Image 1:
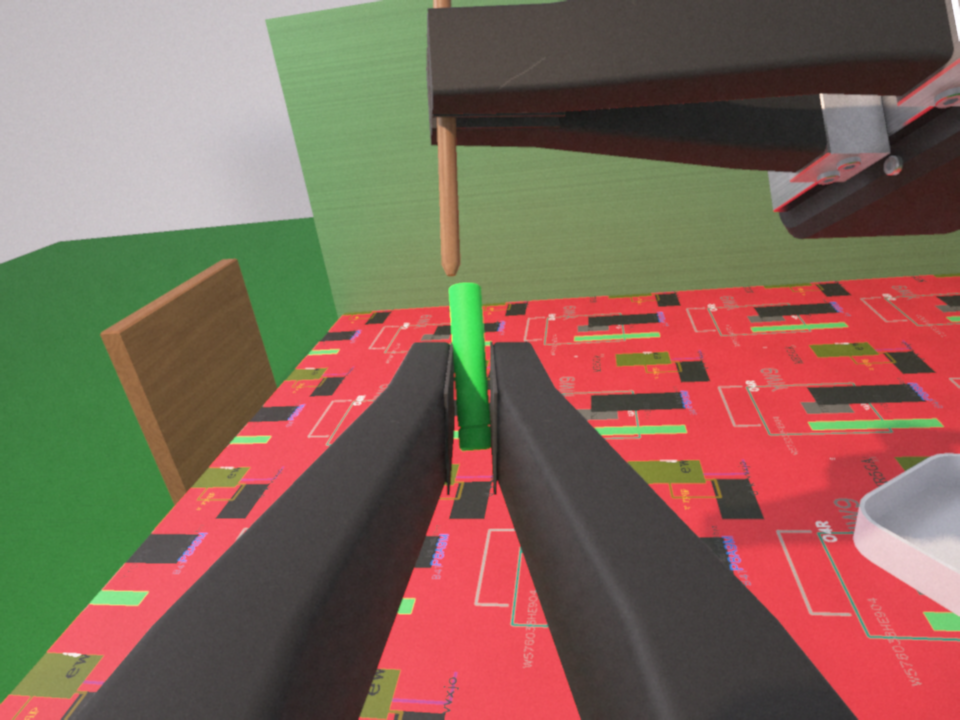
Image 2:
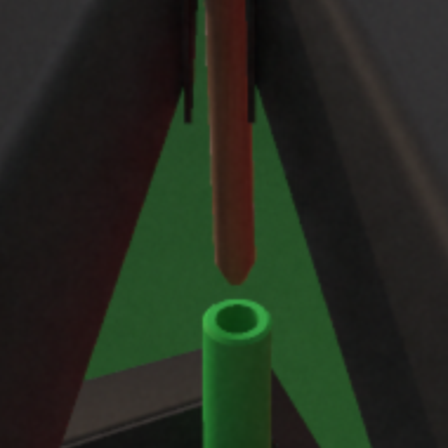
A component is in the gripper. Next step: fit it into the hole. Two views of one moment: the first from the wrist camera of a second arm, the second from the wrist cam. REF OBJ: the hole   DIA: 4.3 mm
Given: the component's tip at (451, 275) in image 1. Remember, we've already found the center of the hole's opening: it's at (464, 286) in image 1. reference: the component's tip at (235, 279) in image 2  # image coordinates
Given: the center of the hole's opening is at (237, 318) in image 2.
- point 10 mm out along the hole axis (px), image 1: (461, 241)
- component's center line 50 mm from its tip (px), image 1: (444, 53)
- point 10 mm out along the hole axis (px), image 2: (237, 231)
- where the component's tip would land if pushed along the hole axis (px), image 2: (235, 300)
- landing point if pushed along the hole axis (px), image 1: (452, 287)
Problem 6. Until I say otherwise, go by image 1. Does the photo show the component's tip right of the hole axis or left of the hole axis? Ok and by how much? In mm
left, 3 mm
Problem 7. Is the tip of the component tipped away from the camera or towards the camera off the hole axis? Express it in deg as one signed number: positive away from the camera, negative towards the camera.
+1
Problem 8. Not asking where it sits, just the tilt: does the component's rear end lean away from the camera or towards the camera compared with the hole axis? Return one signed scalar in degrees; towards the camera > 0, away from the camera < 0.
+1
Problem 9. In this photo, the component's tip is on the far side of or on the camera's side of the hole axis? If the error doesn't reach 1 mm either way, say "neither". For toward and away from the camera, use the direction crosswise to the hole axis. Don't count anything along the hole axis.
neither
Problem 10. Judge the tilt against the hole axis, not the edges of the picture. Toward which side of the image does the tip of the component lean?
Left
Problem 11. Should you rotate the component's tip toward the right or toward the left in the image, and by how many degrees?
Toward the right, 2°
